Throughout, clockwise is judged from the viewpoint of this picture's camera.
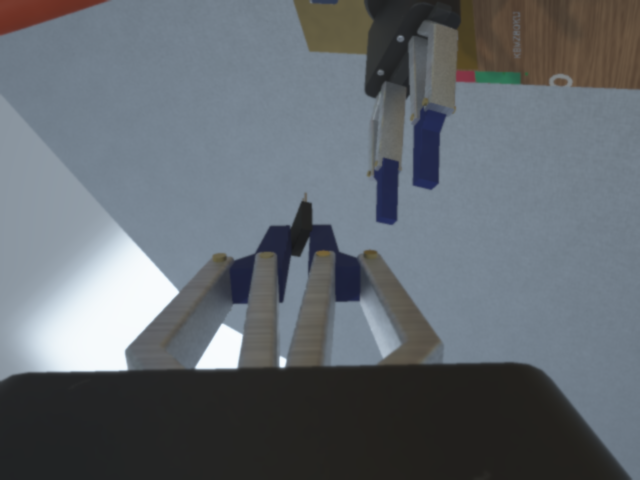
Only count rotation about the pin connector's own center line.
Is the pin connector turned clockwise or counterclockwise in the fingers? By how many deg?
Clockwise, 18°

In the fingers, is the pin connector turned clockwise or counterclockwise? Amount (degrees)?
Clockwise, 18°
